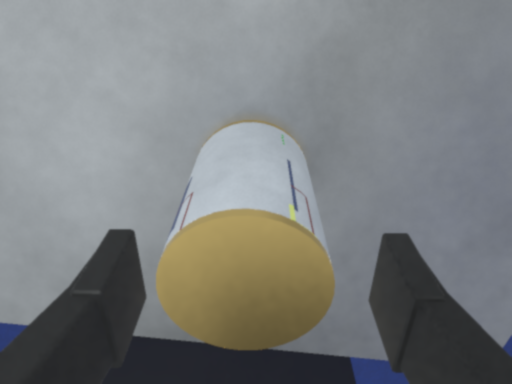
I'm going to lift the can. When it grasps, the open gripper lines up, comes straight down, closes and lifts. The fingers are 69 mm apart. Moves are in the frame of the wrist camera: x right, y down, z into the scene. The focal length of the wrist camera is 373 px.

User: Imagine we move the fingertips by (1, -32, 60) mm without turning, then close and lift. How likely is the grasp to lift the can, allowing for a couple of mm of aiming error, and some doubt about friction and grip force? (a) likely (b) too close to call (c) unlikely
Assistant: c

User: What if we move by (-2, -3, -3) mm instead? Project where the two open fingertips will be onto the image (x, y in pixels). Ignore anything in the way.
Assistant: (130, 257) and (370, 261)

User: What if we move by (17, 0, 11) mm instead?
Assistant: (204, 258) and (415, 261)

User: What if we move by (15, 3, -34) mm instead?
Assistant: (166, 313) and (502, 319)

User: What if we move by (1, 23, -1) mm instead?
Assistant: (142, 344) and (377, 348)

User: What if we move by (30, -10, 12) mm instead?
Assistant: (245, 228) and (455, 231)
